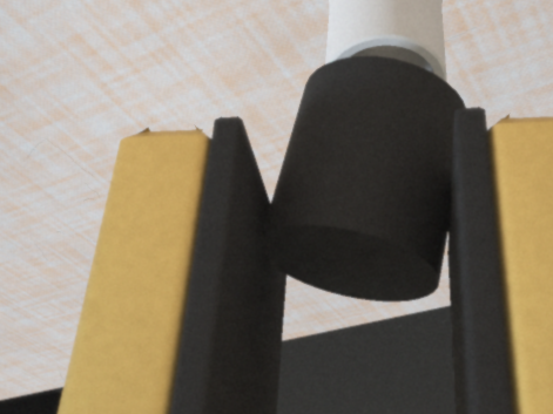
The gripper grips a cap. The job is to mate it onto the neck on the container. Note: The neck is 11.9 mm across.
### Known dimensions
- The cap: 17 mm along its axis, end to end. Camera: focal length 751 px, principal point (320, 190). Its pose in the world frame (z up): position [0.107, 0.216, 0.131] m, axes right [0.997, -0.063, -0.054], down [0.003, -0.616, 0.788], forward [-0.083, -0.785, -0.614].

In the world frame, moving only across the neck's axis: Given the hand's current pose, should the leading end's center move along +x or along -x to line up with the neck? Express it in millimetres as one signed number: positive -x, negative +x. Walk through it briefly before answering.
Move right ≈ 0.0 mm, along [1.00, 0.00, 0.00]
Move to the far side ≈ 0.0 mm, along [0.00, -1.00, 0.00]
x: 0.0 × 1.0 + 0.0 × 0.0 = 0.0 mm
So: 0.0

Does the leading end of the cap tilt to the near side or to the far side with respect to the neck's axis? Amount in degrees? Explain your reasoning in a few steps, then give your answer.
If it were straight, the cap would be seen about 46° from end-on
It's seen about 57° from end-on
Its rear end leans 57 - 46 = 11° to the far side, so its leading end points to the near side
So: 11° to the near side

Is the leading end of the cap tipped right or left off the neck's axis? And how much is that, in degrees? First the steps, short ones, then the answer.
Leading end at (385, 105)
10 mm back along its center line: (363, 197)
If it were straight, that would be at (385, 188)
The difference has a component of 21.4 px left
At about 11.39 px/mm, that's 21.4 / 11.39 = 1.9 mm
Its rear end leans asin(1.9 / 10) = 11° that way, so its leading end points right
So: 11° right

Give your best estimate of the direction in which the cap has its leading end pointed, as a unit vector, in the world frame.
[0.19, 0.18, -0.97]

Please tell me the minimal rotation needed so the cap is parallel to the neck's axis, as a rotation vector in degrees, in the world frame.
[-10, 11, 0]

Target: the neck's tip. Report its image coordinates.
(385, 83)

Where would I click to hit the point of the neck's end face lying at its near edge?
(385, 36)

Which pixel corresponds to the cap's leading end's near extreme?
(382, 54)

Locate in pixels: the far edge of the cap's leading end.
(387, 148)

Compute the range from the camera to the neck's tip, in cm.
7.4 cm

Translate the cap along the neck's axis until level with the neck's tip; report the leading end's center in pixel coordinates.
(385, 83)
